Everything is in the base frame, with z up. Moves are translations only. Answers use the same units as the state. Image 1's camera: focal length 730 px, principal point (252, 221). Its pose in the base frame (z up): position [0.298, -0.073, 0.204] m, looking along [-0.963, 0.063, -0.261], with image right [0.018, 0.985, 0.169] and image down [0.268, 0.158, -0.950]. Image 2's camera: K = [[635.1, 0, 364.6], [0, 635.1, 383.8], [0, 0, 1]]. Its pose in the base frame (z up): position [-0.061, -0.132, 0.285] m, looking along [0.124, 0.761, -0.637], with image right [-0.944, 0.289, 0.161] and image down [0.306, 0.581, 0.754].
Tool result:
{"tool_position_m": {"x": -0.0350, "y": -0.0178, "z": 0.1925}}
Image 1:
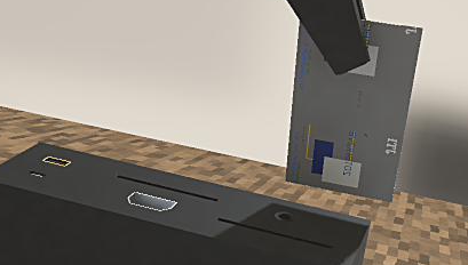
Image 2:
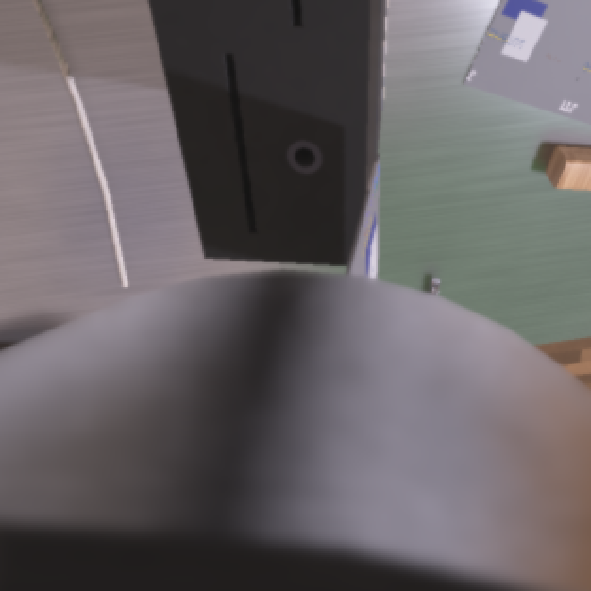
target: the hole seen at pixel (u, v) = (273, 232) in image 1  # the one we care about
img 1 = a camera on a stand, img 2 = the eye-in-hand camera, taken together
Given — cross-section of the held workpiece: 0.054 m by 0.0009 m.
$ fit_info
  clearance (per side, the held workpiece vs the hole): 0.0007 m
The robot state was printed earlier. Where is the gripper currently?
{"x": -0.0350, "y": -0.0178, "z": 0.1925}
